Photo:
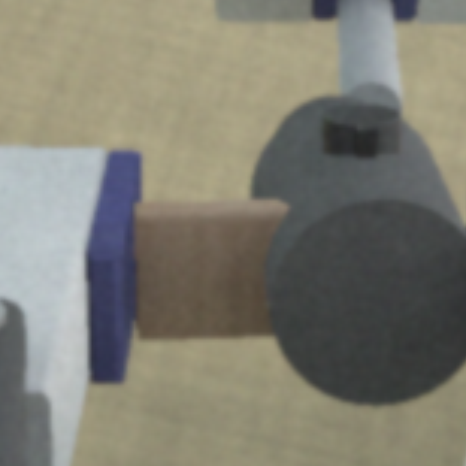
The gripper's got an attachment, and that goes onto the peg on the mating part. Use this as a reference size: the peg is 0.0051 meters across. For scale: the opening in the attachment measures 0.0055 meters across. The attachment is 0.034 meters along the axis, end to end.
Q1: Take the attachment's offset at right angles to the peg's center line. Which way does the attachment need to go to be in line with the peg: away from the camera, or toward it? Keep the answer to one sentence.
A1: It needs to go toward the camera.

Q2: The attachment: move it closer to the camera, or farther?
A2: Closer

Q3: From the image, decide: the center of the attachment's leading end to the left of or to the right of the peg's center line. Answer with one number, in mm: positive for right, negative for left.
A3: -3.3

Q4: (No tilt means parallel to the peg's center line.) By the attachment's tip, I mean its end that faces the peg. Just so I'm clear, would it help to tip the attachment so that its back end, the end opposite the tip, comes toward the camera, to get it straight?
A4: No

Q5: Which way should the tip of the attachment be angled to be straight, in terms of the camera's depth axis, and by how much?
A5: Toward the camera, 4°
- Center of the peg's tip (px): (371, 111)
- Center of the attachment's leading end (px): (333, 156)
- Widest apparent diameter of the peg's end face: 62 px
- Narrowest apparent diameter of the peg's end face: 58 px
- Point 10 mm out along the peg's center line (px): (374, 155)
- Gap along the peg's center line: 4.3 mm
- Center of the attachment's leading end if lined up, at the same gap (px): (372, 130)
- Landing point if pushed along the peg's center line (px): (332, 137)
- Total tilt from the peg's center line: 6°
